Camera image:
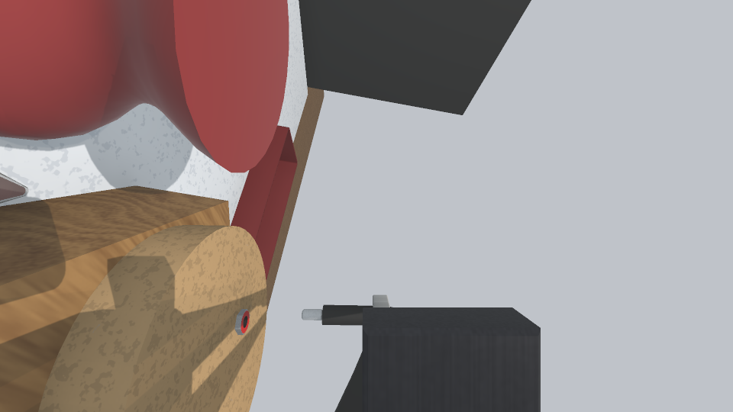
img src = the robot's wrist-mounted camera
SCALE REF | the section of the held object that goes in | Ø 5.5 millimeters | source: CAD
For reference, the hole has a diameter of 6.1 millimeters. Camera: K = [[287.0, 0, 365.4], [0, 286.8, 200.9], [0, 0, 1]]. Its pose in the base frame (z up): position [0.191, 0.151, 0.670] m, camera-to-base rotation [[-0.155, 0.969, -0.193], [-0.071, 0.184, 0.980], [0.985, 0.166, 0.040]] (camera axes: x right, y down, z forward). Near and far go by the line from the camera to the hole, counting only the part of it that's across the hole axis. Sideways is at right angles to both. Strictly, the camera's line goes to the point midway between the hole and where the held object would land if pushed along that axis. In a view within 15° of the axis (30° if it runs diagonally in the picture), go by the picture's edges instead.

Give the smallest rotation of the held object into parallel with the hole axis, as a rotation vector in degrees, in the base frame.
[0, 0, 0]

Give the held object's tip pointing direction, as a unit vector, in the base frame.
[0.14, 0.05, -0.99]

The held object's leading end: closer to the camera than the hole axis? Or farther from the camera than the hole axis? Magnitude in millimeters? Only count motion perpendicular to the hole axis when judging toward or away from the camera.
Closer, 7 mm

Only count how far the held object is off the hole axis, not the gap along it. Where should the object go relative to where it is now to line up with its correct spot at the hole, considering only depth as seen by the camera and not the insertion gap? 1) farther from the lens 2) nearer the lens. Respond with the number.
1

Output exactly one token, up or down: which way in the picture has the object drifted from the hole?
up

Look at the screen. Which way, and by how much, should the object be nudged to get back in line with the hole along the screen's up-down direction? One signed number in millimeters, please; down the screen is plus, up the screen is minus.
+4 mm

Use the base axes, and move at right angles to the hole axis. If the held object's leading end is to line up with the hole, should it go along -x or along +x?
+x

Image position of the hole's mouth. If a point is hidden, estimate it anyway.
(245, 321)

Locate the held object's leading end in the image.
(302, 314)

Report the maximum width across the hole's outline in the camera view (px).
12 px

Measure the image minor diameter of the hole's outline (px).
4 px

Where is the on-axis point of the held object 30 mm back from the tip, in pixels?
(359, 315)

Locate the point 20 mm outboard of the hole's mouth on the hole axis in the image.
(282, 322)

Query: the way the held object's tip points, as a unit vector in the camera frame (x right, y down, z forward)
[-1.00, -0.02, -0.02]

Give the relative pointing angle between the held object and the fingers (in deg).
91°

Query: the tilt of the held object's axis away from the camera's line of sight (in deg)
80°

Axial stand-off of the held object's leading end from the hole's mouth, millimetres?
32 mm

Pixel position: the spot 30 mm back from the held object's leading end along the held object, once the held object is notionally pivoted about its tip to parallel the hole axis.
(359, 315)

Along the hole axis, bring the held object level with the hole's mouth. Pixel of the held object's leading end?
(241, 313)
